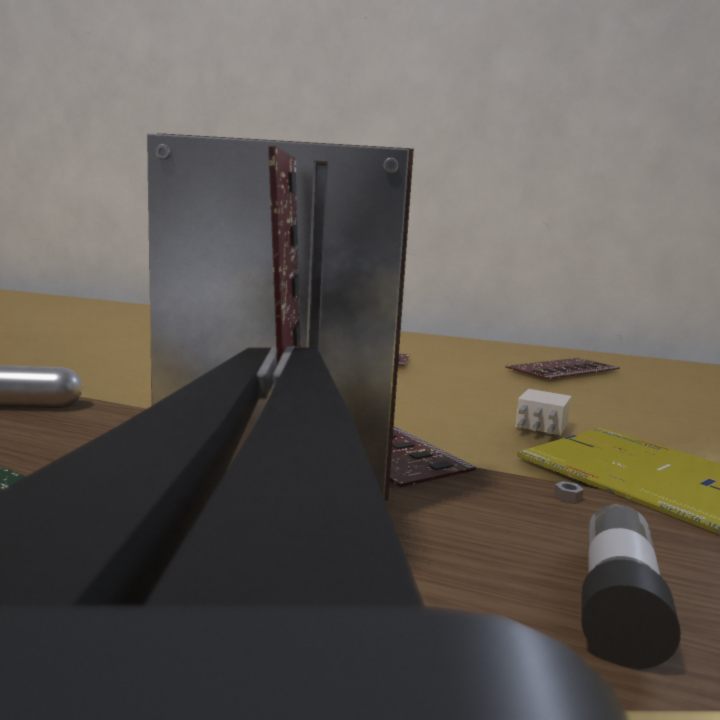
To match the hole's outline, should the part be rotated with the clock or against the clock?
with
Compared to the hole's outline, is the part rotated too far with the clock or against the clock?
against
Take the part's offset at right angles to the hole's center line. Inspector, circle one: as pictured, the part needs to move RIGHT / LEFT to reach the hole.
Right
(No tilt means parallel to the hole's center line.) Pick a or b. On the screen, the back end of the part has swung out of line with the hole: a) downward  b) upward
a
